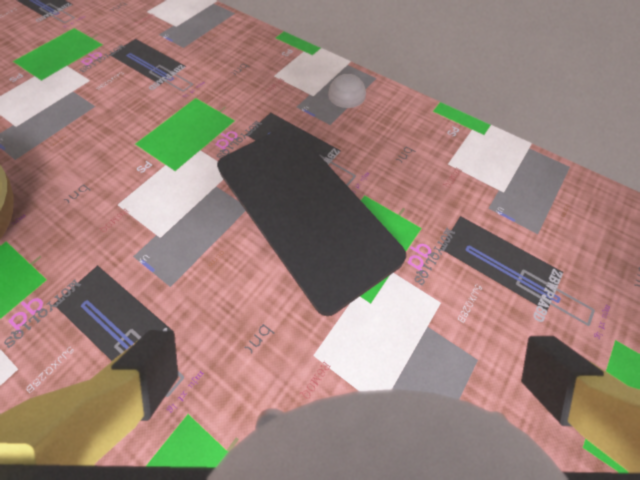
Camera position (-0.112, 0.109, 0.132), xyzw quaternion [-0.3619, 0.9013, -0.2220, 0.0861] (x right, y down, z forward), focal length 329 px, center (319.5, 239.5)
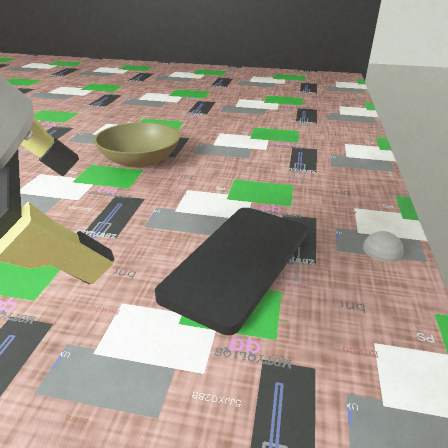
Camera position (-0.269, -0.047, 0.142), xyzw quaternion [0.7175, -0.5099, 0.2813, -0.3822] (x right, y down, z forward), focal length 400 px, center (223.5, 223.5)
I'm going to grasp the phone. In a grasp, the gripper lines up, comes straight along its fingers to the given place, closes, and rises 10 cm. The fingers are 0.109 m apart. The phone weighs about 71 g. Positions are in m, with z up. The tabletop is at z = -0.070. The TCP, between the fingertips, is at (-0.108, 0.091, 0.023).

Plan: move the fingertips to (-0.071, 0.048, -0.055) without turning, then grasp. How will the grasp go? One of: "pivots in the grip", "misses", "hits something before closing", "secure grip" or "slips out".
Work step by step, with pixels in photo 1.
Open fingertips: (248, 275) and (428, 278)
Their height above the table: 0.015 m
Way in: clear.
Between the pads: nothing. They close 0.003 m short of it.
Answer: misses

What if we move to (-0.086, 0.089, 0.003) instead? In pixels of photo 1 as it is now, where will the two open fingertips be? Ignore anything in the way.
(168, 317) and (444, 321)

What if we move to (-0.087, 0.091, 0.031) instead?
(128, 302) and (475, 306)

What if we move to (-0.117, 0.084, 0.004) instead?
(227, 363) and (525, 367)
